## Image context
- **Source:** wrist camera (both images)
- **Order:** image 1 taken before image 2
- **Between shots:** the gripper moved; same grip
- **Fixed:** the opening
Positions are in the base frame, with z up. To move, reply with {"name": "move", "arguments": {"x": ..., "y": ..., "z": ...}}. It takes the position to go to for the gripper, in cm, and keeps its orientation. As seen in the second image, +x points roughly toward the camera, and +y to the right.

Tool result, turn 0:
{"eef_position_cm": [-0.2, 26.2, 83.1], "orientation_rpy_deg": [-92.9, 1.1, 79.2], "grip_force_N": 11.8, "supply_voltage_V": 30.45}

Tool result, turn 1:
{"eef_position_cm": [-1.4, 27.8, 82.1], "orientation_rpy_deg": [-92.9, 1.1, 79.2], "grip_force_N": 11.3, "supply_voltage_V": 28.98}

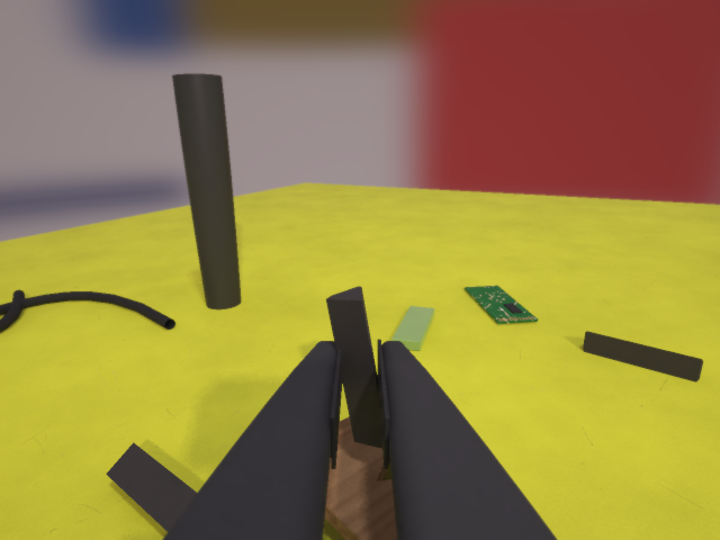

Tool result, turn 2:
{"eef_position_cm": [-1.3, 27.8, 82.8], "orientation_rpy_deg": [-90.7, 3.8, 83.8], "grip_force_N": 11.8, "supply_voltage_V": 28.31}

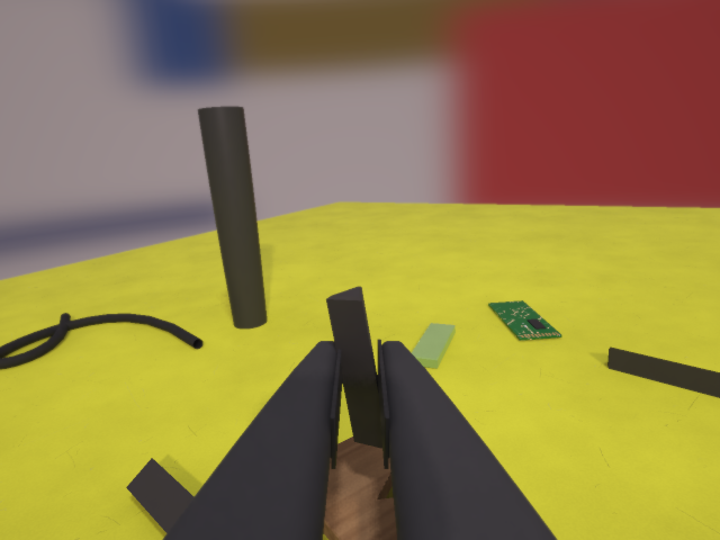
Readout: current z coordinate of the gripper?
82.8 cm
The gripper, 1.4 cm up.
{"name": "move", "arguments": {"x": -1.3, "y": 27.8, "z": 84.2}}
